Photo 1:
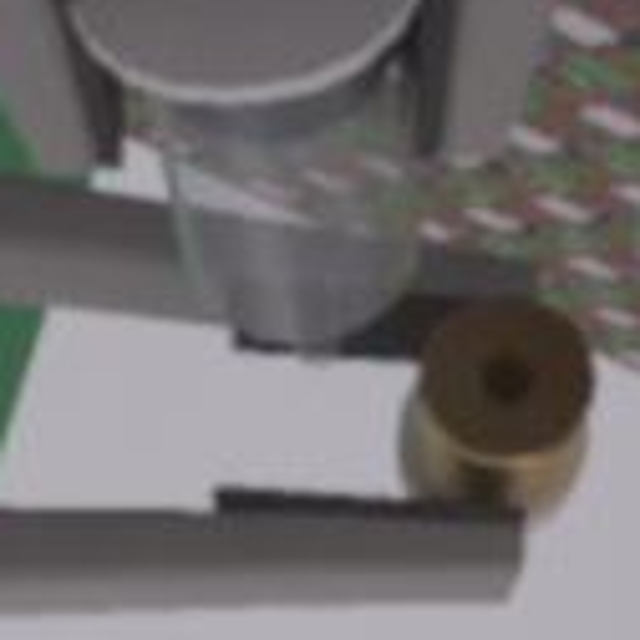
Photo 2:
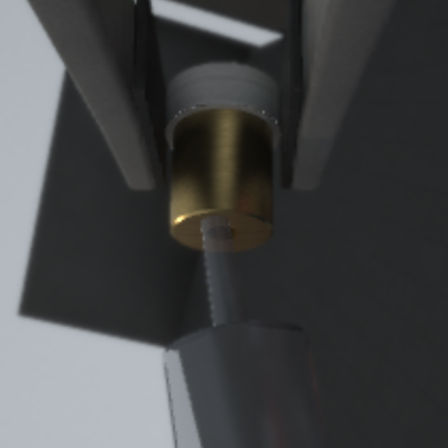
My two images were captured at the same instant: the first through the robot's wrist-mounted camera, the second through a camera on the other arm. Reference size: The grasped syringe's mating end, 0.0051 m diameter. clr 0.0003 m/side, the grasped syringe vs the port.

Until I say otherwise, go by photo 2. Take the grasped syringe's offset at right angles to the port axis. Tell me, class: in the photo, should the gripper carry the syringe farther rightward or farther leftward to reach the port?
It should carry it farther rightward.
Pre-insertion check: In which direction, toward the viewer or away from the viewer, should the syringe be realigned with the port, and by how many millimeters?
Away from the viewer, 19 mm
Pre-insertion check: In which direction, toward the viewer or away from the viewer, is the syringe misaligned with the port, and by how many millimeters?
Toward the viewer, 19 mm
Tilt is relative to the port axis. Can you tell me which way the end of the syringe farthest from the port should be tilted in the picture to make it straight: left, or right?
Left
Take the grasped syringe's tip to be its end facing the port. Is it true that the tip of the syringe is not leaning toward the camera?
Yes
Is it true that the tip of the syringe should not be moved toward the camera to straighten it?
No
